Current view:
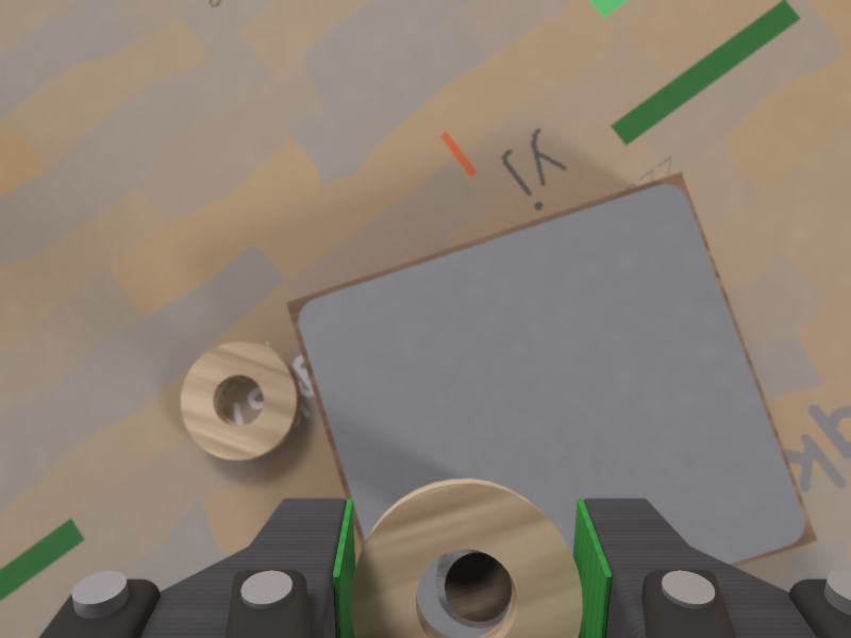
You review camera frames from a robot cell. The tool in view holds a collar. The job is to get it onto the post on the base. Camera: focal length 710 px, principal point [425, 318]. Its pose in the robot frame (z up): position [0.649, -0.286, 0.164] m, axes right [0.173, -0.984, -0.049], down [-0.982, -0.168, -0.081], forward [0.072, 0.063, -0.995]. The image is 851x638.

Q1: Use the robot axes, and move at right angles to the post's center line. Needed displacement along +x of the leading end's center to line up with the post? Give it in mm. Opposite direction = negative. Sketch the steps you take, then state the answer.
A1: Move right ≈ 1.8 mm, along [0.22, -0.98, 0.00]
Move farther from the camera ≈ 1.1 mm, along [-0.98, -0.22, 0.00]
x: 1.8 × 0.22 + 1.1 × -0.98 = -0.7 mm
Final answer: -0.7
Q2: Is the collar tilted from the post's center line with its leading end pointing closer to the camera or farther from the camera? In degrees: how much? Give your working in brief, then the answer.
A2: Leading end at [463, 589]
10 mm back along its center line: [469, 614]
If it were straight, that would be at [464, 617]
The difference has a component of 2.7 px closer to the camera
At about 9.61 px/mm, that's 2.7 / 9.61 = 0.3 mm
Its back end leans asin(0.3 / 10) = 2° that way, so its leading end points farther from the camera
Final answer: 2 degrees farther
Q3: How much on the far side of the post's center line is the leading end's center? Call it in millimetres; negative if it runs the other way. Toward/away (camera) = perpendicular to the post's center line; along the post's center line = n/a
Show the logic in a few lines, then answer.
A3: Leading end at [463, 589], post at [478, 586]
Gap along the axis ≈ 4.6 mm
Pushed straight on, it lands at [463, 578]
Its miss has a component of 8.6 px closer to the camera
Scale that way ≈ 8.05 px/mm
Offset = 8.6 / 8.05 = 1.1 mm
Final answer: -1.1
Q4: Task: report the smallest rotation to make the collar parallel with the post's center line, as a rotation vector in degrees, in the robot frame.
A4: [-2, -2, 0]
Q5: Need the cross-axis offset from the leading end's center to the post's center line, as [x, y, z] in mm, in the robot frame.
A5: [-0.7, -2.0, 0.0]
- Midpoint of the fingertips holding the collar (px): [463, 577]
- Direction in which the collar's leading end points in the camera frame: [0.00, 0.11, 0.99]
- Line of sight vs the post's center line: 16 degrees
